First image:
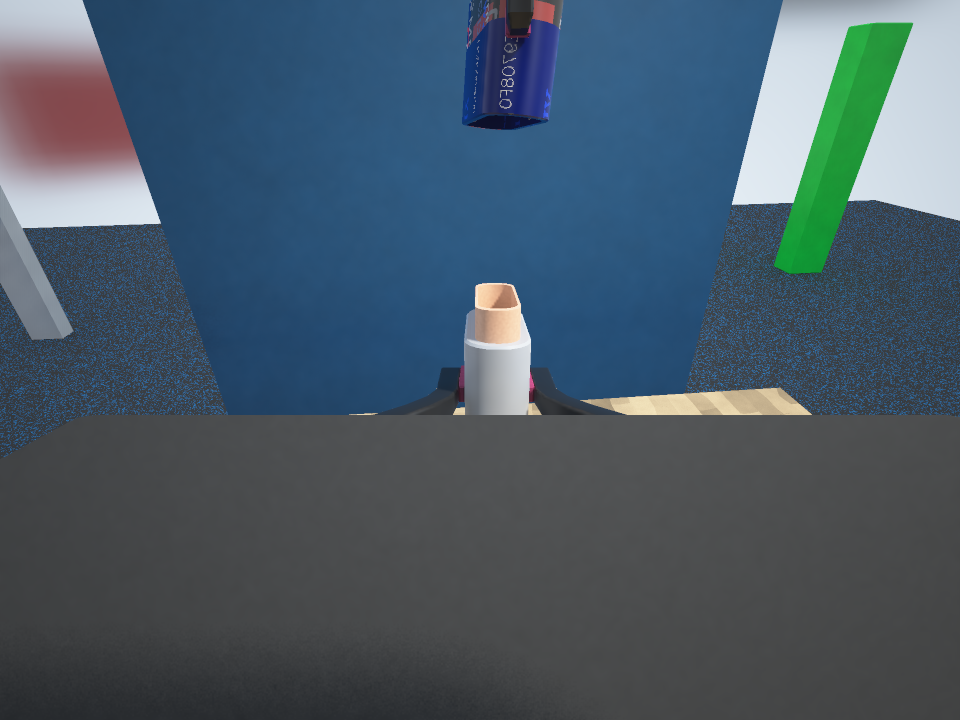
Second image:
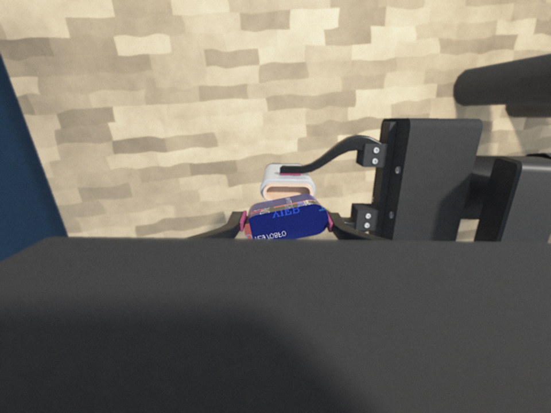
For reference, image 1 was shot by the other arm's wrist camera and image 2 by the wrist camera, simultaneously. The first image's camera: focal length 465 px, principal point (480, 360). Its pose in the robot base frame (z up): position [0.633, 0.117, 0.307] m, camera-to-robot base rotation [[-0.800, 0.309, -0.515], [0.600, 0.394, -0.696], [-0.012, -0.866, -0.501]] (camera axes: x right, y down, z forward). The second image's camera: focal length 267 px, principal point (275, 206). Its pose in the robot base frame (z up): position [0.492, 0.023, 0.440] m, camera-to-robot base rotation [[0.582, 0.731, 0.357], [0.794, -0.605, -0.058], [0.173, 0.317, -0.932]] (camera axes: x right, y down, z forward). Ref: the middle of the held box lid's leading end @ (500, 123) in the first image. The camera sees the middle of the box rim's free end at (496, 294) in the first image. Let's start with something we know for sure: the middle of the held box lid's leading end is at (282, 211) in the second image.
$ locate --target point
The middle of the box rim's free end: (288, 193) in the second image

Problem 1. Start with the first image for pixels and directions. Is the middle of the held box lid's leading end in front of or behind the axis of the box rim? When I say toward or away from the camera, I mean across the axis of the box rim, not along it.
behind
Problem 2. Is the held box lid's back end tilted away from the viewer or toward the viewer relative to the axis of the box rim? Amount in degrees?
toward, 2 deg
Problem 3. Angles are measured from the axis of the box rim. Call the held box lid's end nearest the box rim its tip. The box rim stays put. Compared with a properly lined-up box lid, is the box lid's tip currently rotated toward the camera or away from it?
The tip is rotated 2° away from the camera.
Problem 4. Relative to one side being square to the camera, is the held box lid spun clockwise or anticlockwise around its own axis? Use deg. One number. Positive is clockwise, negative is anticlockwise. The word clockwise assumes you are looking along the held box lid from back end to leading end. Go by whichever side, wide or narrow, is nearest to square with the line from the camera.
-13
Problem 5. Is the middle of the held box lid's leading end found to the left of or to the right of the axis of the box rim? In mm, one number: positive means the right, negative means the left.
0.6
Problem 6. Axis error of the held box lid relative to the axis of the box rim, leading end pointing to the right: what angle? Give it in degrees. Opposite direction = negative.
-5
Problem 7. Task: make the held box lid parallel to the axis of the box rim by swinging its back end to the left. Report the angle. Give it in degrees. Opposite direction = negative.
5
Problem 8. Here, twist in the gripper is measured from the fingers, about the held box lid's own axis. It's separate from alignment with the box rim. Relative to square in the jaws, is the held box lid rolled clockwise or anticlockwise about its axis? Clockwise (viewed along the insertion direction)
anticlockwise
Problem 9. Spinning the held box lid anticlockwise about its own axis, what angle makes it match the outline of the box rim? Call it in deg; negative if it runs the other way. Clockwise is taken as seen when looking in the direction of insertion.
-11
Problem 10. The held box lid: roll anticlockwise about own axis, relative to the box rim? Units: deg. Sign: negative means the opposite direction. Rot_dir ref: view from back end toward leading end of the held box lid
11
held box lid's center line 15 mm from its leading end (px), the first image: (507, 52)
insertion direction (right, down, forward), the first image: [0.00, 0.94, 0.33]
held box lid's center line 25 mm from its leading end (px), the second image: (286, 224)
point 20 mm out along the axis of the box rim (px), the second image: (289, 201)
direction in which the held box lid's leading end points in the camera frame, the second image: [-0.04, -0.23, 0.97]
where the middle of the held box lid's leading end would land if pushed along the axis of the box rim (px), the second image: (281, 192)
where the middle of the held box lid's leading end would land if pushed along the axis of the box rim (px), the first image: (498, 291)
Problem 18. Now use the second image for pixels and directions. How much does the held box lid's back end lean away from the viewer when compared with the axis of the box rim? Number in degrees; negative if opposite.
-4
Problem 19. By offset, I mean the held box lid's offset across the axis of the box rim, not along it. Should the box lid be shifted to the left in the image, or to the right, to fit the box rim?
It should be shifted to the right.
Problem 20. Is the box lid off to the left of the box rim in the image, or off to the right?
It's off to the left.
